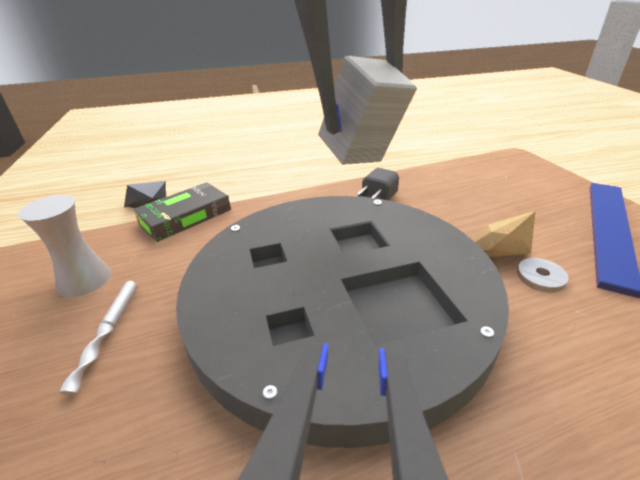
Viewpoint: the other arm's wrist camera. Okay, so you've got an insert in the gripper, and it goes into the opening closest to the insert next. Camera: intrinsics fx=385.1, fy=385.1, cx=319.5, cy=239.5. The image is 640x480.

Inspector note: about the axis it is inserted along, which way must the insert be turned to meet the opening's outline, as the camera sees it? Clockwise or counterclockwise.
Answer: clockwise
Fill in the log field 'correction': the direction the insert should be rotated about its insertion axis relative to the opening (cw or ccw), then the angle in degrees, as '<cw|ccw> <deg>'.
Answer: cw 14
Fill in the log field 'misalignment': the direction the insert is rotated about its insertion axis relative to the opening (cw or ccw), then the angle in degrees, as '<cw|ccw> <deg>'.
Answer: ccw 14
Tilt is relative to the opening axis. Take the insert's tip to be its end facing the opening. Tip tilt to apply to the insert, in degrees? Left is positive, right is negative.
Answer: -20°
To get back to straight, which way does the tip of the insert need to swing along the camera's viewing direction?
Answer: Toward the camera
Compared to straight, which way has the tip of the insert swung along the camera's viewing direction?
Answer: Away from the camera
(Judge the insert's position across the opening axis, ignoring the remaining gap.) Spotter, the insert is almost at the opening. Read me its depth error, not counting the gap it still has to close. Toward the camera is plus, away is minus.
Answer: -6.7 mm
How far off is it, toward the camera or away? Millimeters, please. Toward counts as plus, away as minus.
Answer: -6.7 mm
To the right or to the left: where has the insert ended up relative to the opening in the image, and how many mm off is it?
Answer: To the left, 7.4 mm
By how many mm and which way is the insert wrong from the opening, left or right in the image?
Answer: 7.4 mm left
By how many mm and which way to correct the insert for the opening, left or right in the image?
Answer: 7.4 mm right
